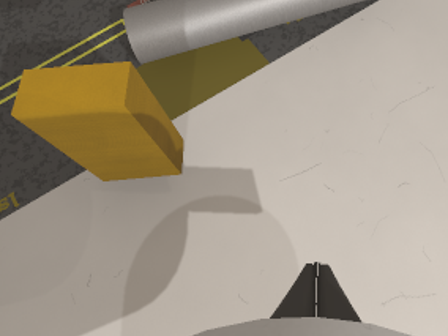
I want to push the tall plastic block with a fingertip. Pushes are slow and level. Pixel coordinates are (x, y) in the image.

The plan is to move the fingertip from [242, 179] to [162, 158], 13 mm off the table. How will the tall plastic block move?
It slides along with almost no turn.
